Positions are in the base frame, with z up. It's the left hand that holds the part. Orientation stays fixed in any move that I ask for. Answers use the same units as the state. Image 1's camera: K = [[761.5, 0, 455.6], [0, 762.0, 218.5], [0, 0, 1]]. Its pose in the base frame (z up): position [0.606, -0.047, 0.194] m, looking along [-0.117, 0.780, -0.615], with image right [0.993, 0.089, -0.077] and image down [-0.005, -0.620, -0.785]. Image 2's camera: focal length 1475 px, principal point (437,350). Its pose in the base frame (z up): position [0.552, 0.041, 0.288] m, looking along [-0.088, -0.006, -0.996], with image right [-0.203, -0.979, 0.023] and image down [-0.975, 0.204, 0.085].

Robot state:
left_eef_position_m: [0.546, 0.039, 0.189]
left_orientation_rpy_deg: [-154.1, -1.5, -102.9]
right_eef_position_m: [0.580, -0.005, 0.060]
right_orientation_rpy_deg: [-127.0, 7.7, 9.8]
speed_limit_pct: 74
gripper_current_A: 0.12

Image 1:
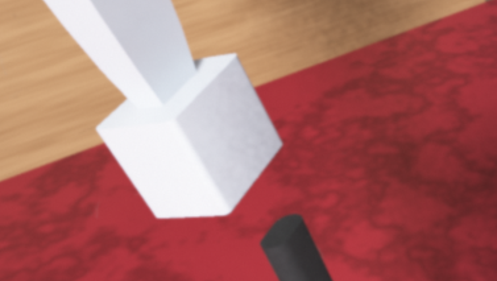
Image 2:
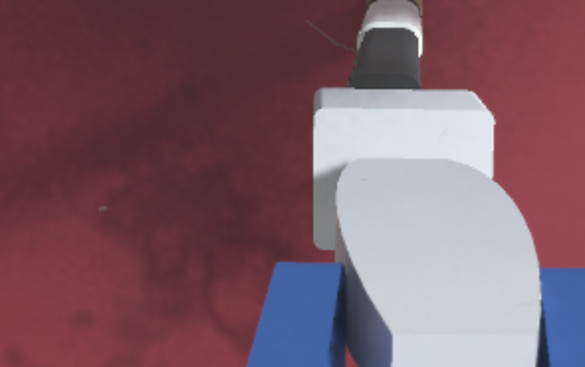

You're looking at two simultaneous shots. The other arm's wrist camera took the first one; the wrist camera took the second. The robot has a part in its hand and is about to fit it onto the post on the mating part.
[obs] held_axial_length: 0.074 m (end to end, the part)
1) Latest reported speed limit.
74%
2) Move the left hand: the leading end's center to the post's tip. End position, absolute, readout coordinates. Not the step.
[0.553, 0.039, 0.180]
